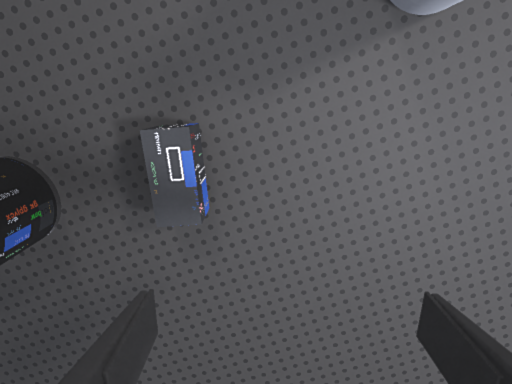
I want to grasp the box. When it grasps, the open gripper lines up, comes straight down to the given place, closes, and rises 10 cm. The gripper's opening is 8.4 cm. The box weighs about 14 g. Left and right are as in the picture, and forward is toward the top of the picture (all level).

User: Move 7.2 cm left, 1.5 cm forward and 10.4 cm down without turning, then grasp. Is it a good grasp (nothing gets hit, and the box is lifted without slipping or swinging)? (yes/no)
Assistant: yes
